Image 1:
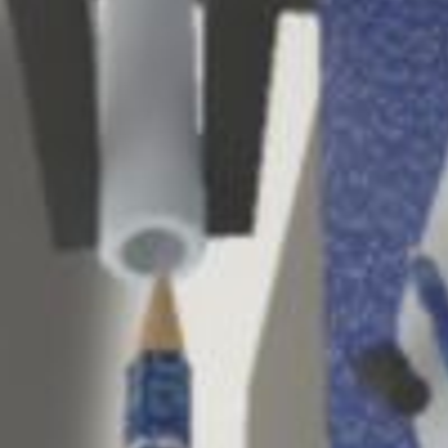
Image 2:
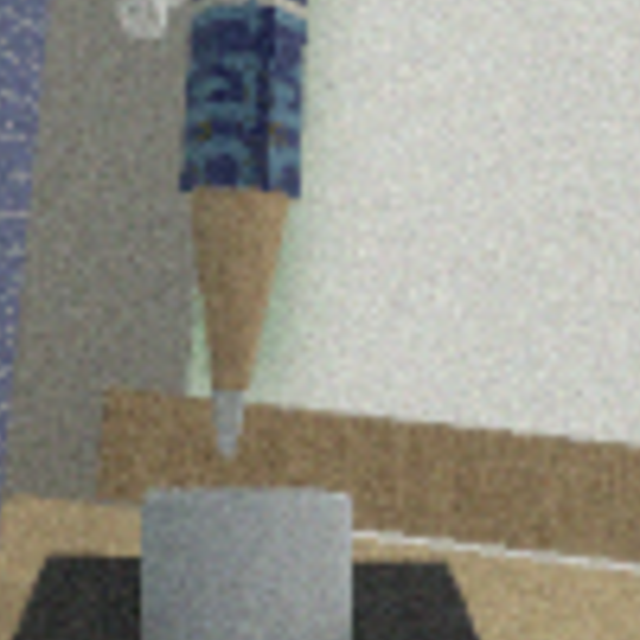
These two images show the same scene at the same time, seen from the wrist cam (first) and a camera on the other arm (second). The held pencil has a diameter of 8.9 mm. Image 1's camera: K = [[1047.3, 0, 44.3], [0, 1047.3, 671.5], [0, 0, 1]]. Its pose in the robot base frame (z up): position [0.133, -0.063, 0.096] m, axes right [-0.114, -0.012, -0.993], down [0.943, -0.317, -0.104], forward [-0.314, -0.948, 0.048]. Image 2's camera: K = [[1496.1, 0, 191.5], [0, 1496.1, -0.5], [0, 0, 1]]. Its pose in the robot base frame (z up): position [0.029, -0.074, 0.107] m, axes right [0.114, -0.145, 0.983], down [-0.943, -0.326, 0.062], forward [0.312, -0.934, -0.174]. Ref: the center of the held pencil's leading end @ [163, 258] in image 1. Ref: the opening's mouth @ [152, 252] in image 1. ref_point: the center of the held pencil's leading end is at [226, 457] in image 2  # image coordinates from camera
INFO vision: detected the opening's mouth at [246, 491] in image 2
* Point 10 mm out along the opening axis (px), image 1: [154, 312]
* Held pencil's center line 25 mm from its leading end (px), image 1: [158, 410]
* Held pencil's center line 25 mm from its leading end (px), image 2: [243, 109]
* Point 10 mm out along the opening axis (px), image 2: [246, 346]
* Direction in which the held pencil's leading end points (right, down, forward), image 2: [-0.06, 0.96, -0.28]
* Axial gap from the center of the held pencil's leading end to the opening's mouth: 2.2 mm
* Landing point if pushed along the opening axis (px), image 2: [226, 490]
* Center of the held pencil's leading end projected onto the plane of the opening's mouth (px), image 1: [162, 245]
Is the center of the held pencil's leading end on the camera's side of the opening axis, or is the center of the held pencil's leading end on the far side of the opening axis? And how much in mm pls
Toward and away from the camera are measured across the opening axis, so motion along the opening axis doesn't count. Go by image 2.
Camera's side, 1.3 mm
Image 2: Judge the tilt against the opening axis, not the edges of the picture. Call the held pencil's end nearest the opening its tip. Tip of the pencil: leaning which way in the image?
Left
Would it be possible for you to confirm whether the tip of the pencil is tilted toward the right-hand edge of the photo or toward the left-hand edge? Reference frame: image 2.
It is tilted toward the left-hand edge.
